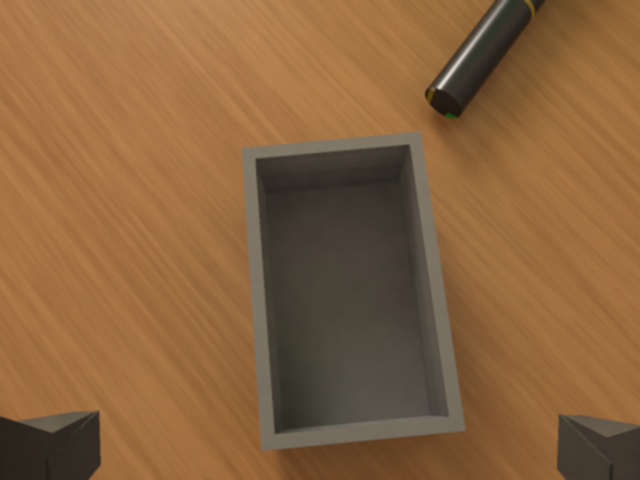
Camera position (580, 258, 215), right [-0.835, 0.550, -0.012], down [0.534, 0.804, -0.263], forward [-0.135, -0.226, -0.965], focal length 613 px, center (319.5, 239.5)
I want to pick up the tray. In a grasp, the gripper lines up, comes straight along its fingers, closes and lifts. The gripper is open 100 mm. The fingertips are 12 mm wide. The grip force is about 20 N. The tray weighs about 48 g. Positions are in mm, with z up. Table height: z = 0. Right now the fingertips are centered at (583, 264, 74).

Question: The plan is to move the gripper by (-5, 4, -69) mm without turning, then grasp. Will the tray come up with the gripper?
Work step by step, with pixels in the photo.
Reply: Open fingertips: (194, 430) and (500, 433)
Their height above the table: 6 mm
Way in: clear.
The fingers overlap it by 27 mm from their tips.
Width at the pads: 56 mm
Once gripped, the pads press on it head-on.
Weight: about 48 g
Center of mass: (344, 293)
The pads can hold that.
Answer: Yes.
